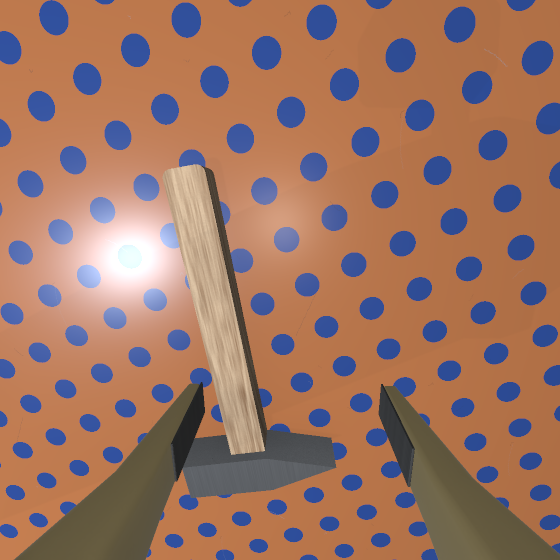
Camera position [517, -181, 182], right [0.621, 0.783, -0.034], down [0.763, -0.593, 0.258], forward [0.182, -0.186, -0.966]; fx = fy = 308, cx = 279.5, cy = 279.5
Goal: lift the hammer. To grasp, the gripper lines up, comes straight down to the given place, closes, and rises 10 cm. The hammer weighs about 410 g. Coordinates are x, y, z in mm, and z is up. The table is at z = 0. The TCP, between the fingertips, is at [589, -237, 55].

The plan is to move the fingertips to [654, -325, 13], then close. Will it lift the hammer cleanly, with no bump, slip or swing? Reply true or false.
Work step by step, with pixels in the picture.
Open fingertips: [189, 489] and [307, 491]
Their height above the table: 13 mm
Way in: clear.
The fingers overlap it by 12 mm from their tips.
They meet a corner or a slope.
That's too steep for friction to hold.
Answer: false

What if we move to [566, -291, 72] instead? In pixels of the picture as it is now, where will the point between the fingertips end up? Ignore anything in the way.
[162, 450]

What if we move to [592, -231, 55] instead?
[304, 396]

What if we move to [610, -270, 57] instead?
[263, 465]

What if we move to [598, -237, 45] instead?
[301, 397]

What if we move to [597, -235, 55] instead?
[304, 408]

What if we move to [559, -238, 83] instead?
[239, 392]

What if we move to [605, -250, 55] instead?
[290, 434]
